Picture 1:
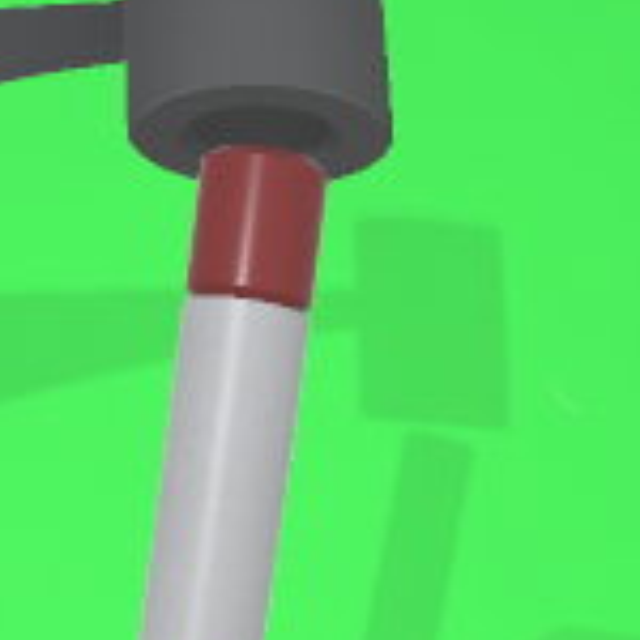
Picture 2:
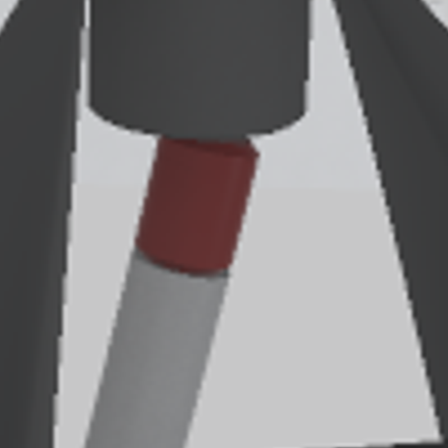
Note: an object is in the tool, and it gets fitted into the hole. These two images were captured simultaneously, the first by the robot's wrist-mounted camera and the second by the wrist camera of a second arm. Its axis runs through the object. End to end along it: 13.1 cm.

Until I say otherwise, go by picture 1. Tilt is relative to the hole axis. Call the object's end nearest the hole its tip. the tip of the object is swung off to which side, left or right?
right
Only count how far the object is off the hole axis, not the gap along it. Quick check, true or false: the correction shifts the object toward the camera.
False
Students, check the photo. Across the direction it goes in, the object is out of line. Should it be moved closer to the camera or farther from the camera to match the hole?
Farther
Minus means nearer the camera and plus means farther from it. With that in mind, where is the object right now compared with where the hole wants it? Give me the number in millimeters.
-1.6 mm
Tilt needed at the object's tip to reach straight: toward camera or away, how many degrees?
Away, 9.8°
